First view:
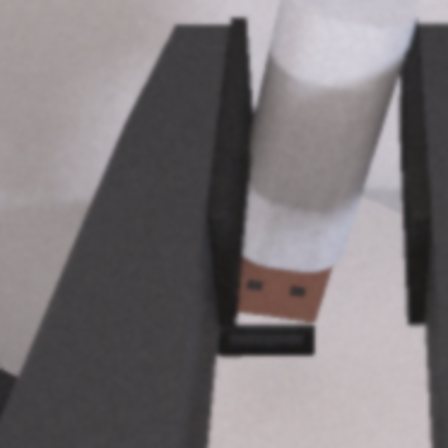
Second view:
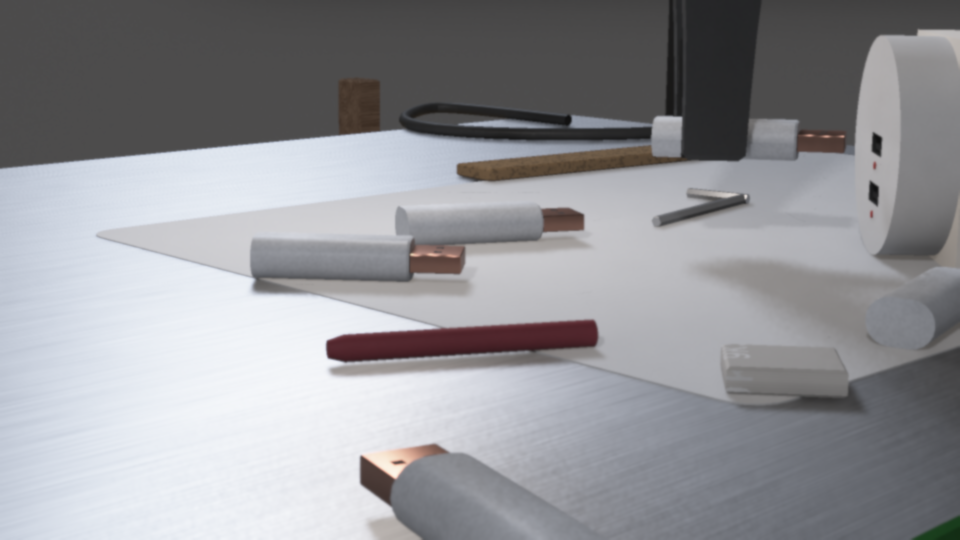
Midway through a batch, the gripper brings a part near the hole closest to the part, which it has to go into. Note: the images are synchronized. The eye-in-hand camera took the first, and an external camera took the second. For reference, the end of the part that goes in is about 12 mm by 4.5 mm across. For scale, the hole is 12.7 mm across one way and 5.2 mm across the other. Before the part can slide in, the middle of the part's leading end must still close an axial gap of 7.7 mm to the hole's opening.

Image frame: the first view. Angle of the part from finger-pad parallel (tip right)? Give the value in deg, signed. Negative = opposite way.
-12

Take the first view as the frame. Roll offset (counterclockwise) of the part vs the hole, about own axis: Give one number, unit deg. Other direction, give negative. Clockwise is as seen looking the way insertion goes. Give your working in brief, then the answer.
Across its tip, its midline runs from [221, 297] to [316, 310]
Matched to the hole, that would run from [221, 297] to [316, 310]
So it's rolled about 0°
Answer: 0

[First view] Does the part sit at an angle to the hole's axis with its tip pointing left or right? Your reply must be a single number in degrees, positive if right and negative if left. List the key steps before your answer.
Tip at [269, 304]
30 mm back along its center line: [315, 129]
If it were straight, that would be at [256, 127]
The difference has a component of 58.9 px right
At about 9.08 px/mm, that's 58.9 / 9.08 = 6.5 mm
Its back end leans asin(6.5 / 30) = 13° that way, so its tip points left
Answer: -13

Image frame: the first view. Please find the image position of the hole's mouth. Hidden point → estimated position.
[266, 340]

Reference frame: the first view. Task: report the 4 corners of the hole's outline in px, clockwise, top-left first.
[218, 324], [316, 324], [315, 356], [215, 357]

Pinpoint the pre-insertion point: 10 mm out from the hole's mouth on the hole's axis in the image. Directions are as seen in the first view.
[262, 289]

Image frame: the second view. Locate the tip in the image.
[845, 142]

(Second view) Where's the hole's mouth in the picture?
[876, 144]

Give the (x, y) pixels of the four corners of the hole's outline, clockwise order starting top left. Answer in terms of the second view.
[872, 131], [882, 137], [881, 157], [871, 151]

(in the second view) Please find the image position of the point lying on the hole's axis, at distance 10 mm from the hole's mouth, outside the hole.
[837, 143]

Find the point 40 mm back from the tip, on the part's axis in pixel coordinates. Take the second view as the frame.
[689, 137]

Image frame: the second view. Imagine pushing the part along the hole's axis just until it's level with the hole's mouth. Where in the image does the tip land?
[876, 142]

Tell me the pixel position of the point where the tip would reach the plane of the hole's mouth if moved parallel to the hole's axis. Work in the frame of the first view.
[271, 343]

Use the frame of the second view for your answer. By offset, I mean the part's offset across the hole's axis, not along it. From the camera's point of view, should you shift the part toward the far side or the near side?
The near side

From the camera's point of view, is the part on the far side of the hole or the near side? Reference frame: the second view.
The far side
